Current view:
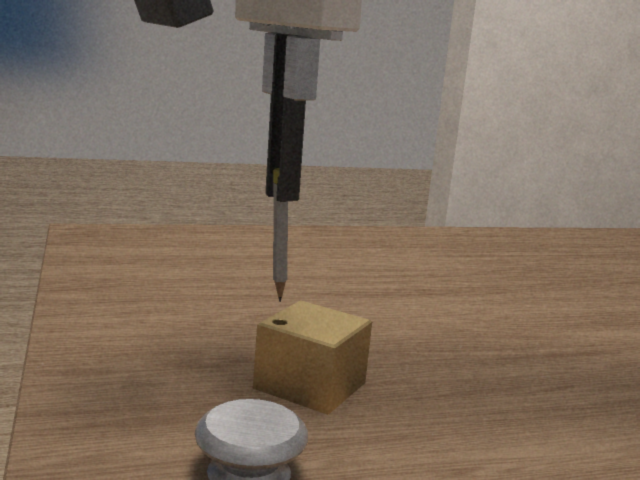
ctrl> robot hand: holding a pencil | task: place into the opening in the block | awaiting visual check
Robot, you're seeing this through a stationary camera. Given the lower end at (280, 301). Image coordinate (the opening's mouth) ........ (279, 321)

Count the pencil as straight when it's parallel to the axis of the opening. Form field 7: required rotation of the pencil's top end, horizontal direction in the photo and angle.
Right, 3.7°
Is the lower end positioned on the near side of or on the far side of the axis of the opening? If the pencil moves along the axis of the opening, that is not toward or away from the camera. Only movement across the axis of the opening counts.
far side
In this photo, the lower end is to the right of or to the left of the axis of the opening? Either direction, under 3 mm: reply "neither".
neither
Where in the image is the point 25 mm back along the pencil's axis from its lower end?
(280, 270)
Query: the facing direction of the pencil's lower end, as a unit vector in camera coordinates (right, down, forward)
[-0.02, 0.95, 0.31]
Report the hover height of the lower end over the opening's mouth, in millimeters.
10
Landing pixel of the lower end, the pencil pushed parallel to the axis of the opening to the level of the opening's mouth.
(279, 314)
